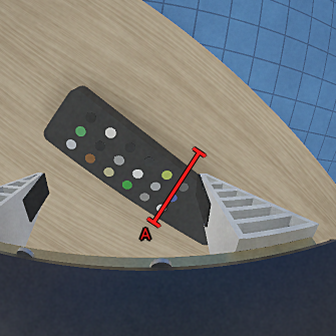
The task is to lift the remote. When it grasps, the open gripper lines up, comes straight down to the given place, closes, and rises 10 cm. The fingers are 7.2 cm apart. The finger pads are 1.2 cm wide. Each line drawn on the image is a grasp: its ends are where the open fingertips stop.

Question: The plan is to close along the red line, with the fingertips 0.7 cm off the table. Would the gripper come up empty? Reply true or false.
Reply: false
